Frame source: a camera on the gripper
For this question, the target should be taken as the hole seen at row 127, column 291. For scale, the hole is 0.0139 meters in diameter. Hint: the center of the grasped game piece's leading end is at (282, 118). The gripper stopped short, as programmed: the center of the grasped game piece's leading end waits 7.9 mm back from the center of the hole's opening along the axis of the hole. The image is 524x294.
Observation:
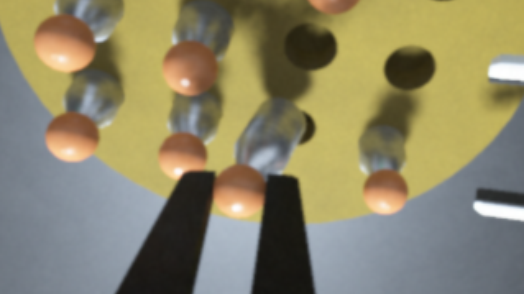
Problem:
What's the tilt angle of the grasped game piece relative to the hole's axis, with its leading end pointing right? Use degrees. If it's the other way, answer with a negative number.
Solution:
15

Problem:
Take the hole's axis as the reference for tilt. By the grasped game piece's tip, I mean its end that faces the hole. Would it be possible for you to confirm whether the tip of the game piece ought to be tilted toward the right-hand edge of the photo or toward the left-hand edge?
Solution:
It ought to be tilted toward the left-hand edge.

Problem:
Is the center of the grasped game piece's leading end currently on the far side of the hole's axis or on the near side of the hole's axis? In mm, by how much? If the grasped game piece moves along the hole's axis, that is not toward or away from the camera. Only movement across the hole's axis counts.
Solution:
near side, 9.0 mm

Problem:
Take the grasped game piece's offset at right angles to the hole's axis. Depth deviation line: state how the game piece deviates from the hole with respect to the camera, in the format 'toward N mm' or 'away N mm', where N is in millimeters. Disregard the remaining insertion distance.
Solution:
toward 9.0 mm

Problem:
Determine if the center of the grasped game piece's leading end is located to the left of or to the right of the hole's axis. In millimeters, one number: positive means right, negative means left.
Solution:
-2.9

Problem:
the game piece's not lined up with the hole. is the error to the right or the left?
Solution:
to the left
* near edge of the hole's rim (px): (294, 108)
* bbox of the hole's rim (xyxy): [267, 108, 315, 146]
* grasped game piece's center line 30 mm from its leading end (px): (238, 192)
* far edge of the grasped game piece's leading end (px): (280, 136)
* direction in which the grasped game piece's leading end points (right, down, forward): [0.25, -0.61, 0.75]
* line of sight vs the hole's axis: 38°
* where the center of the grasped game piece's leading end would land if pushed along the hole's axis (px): (284, 100)
